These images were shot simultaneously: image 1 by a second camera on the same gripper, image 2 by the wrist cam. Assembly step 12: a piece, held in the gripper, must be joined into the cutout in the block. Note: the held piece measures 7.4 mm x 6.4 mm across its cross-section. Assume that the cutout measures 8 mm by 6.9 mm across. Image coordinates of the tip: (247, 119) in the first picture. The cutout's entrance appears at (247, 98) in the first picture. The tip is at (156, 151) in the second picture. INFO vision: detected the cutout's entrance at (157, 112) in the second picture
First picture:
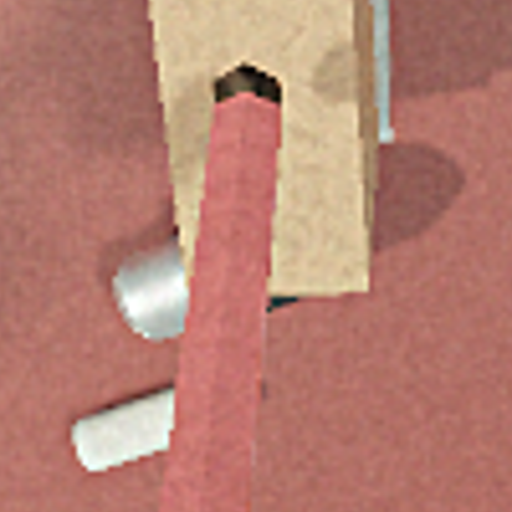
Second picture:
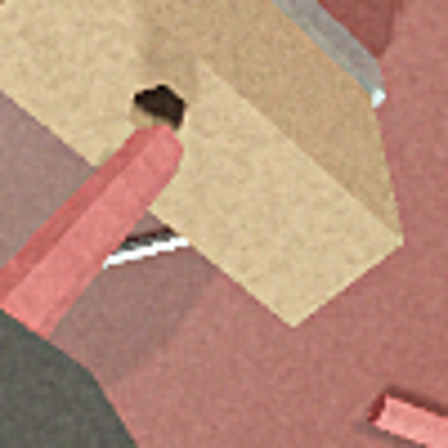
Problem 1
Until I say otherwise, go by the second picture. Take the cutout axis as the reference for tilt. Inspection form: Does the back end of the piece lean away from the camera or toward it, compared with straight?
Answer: The back end leans 12° toward the camera.
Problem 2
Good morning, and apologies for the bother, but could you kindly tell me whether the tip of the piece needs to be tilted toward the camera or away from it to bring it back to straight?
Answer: Toward
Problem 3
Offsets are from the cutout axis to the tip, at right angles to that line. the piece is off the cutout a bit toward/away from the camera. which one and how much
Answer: away, 1.4 mm
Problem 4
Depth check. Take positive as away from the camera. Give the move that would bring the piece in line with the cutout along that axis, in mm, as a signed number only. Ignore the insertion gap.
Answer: -1.4
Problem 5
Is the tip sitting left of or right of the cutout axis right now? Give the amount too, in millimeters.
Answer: 0.2 mm right
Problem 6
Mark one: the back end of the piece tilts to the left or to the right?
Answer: left
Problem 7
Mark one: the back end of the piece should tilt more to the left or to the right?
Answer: right
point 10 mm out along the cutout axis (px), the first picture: (236, 140)
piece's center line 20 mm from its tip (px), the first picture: (231, 274)
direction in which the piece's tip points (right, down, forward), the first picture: [-0.04, -0.70, 0.72]
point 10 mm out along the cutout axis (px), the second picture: (155, 151)
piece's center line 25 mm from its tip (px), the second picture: (97, 218)
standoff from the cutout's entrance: 7.6 mm
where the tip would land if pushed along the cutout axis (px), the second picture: (158, 122)
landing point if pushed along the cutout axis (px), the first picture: (256, 88)
